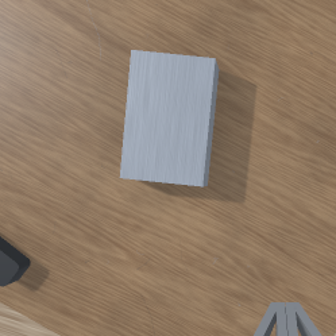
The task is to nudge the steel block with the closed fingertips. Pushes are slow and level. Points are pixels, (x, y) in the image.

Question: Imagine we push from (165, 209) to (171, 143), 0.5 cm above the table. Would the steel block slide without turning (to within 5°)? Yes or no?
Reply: Yes

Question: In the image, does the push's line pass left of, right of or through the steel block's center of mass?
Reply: Through it

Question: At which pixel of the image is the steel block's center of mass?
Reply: (171, 121)

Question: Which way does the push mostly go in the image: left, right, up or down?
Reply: up
